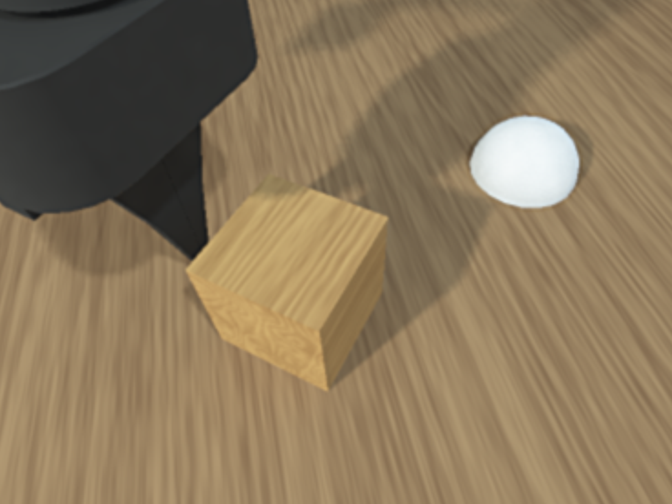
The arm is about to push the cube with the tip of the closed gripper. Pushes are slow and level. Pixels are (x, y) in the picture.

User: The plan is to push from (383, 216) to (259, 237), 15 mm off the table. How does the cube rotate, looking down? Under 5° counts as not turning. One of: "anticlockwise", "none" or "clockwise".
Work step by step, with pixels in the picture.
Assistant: In the picture, it goes mostly left.
The center of mass is at (298, 282). Projected to the push's height, it's at (301, 297).
The push's line passes above the center of mass.
Pushing left, above the center of mass, turns it counterclockwise.
Answer: anticlockwise
